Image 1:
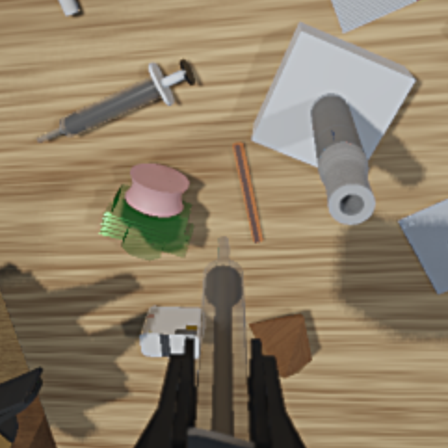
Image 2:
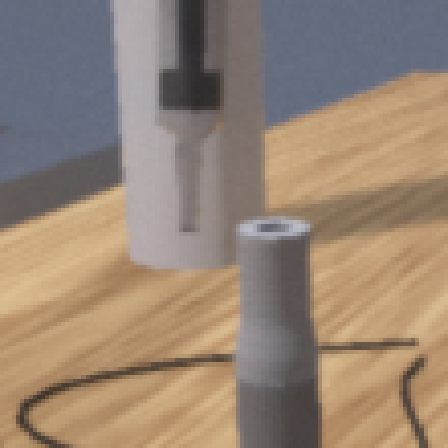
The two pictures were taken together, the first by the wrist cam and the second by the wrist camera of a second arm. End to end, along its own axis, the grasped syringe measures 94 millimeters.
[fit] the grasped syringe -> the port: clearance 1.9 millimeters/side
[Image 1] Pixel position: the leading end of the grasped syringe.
(223, 240)

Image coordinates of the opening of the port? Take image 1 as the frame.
(351, 204)

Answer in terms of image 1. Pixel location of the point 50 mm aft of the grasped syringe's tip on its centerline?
(223, 353)

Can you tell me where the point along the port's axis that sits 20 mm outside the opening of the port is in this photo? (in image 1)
(359, 238)

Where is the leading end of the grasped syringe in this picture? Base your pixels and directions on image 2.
(188, 230)

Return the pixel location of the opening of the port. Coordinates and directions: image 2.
(273, 227)

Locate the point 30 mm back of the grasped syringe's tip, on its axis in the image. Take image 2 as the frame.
(190, 55)

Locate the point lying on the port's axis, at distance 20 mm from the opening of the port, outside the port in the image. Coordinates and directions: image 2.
(271, 130)

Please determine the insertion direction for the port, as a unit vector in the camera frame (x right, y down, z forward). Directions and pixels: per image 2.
[0.03, 0.94, 0.33]

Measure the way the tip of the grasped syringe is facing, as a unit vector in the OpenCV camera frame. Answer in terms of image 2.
[-0.02, 0.97, 0.26]

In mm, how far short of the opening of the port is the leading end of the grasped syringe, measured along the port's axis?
10.3 mm

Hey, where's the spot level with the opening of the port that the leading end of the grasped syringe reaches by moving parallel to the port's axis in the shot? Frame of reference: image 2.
(191, 287)

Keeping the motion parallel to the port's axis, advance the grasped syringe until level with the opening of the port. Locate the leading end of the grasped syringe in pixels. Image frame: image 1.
(226, 223)

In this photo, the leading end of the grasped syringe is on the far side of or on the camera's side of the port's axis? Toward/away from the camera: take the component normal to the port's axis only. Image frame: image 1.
Far side

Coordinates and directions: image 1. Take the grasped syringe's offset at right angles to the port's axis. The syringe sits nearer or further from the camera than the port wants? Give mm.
Further, 6.6 mm.

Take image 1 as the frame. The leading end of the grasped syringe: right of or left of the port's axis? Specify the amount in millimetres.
Left, 40.8 mm

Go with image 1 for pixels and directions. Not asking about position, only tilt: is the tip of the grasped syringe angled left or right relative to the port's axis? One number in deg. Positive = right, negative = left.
-5

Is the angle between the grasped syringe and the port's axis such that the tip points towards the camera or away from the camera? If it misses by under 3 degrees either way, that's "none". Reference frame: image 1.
none
